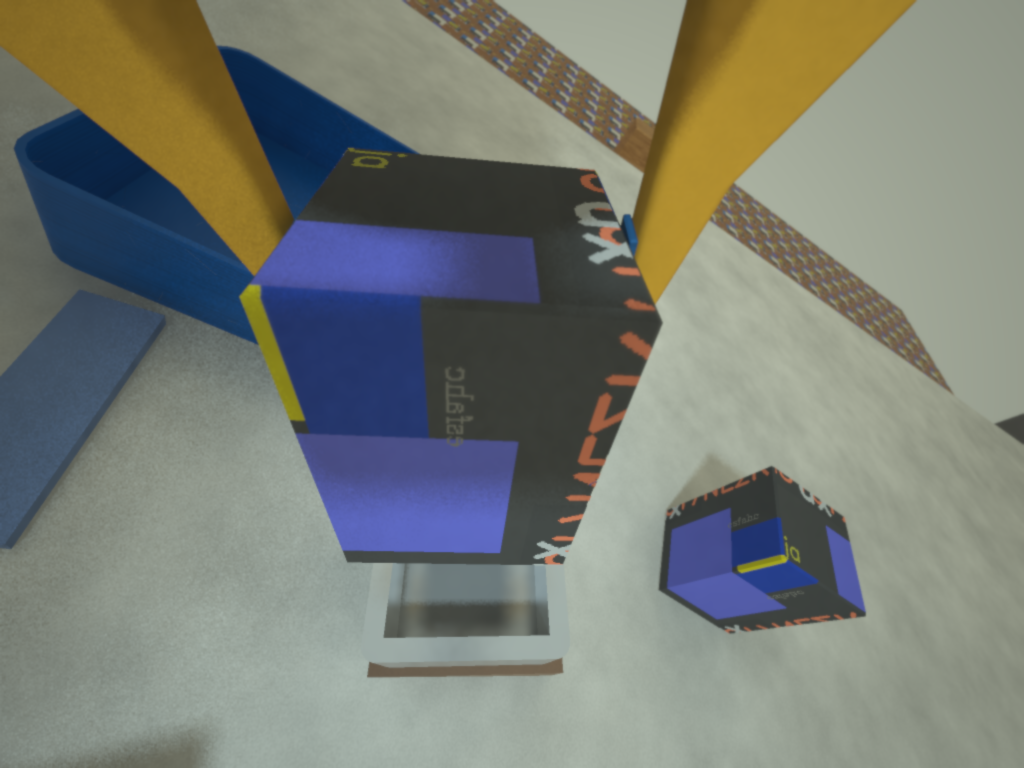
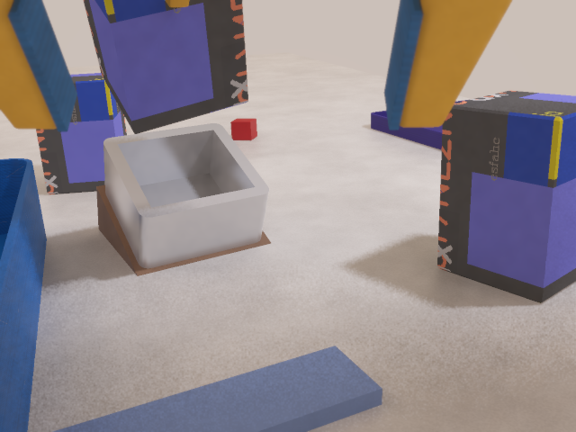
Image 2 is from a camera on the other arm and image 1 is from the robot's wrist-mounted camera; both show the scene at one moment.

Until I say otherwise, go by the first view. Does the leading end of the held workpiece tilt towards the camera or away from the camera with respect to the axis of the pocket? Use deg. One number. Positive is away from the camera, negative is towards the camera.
-10

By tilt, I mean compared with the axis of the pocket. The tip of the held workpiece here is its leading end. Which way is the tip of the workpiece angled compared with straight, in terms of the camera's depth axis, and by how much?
Toward the camera, 10°

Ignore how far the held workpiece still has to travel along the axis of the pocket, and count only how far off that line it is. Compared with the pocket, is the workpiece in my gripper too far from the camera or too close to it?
It's too far from the camera.

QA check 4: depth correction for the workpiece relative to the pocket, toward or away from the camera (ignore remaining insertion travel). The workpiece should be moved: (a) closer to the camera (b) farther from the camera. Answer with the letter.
a

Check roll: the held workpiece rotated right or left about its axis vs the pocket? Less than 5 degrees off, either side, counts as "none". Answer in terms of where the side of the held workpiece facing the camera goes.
none

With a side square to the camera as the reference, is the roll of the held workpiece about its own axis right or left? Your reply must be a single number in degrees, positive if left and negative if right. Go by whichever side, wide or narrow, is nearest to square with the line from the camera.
+2

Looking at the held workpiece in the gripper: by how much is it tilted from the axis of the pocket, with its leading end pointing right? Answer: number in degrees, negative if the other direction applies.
-1

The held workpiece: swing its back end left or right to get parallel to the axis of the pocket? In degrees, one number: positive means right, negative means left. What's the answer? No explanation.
-1
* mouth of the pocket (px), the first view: (470, 550)
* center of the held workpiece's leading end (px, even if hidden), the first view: (462, 475)
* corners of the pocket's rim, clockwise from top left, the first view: (403, 479), (540, 480), (549, 635), (383, 638)
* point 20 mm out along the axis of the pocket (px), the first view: (470, 533)
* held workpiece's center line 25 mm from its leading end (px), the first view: (464, 413)
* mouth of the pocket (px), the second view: (185, 165)
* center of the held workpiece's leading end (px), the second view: (173, 89)
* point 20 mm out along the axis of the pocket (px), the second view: (187, 129)
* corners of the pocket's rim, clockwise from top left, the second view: (117, 144), (213, 129), (255, 187), (151, 207)
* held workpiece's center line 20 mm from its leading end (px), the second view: (166, 47)
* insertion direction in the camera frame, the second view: [-0.15, 0.76, 0.63]
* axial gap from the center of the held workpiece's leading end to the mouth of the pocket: 43.0 mm
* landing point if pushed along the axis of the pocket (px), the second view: (169, 171)
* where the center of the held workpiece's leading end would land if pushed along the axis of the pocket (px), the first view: (464, 525)

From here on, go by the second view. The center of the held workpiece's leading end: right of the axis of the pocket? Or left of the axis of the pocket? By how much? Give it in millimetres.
7.0 mm left

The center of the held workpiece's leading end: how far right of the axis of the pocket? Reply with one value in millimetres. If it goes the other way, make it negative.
-7.0

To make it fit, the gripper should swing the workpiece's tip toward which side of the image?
Left
